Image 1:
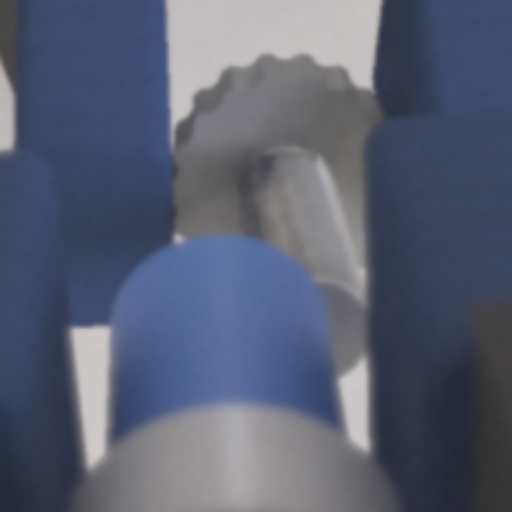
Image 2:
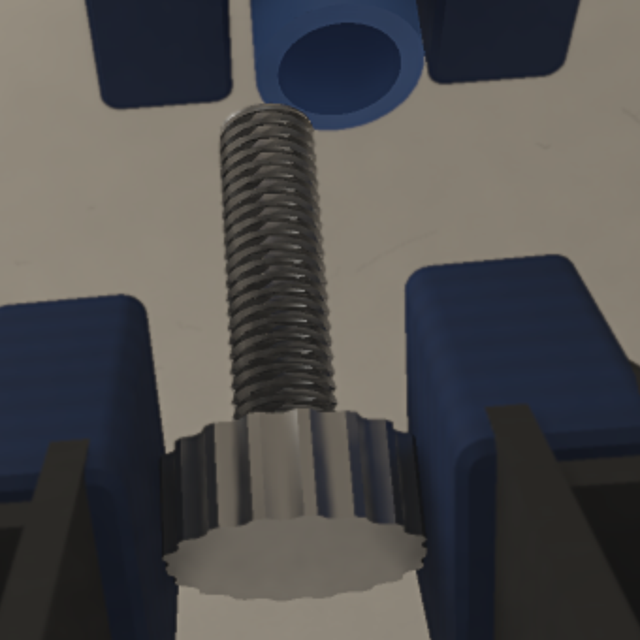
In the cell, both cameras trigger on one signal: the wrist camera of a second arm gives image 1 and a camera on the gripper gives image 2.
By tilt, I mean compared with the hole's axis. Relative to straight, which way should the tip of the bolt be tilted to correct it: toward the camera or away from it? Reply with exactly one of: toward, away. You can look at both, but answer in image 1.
away

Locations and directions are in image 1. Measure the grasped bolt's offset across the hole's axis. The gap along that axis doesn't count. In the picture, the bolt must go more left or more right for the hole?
More left

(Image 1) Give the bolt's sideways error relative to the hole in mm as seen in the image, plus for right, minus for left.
+4.5 mm

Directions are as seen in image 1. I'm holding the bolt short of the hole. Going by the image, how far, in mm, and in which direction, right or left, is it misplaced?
4.5 mm, right

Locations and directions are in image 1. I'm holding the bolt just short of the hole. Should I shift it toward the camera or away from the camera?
I should shift it toward the camera.
